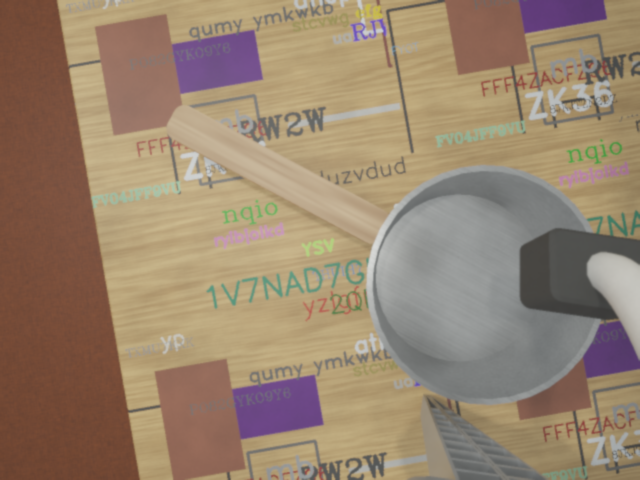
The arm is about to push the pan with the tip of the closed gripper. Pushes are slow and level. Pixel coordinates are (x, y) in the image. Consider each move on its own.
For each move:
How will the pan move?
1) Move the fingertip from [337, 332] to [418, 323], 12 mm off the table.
It slides, and turns counterclockwise by about 15° (seen from above).
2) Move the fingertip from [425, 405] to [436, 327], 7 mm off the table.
It slides along with almost no turn.
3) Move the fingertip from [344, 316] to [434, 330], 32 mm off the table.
It slides, and turns counterclockwise by about 25° (seen from above).
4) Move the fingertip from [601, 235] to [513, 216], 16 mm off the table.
It slides, and turns counterclockwise by about 15° (seen from above).
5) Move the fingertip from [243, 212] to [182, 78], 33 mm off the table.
It slides, and turns clockwise by about 10° (seen from above).
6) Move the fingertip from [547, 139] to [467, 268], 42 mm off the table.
It slides along with almost no turn.
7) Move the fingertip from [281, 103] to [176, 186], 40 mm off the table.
It slides, and turns counterclockwise by about 15° (seen from above).
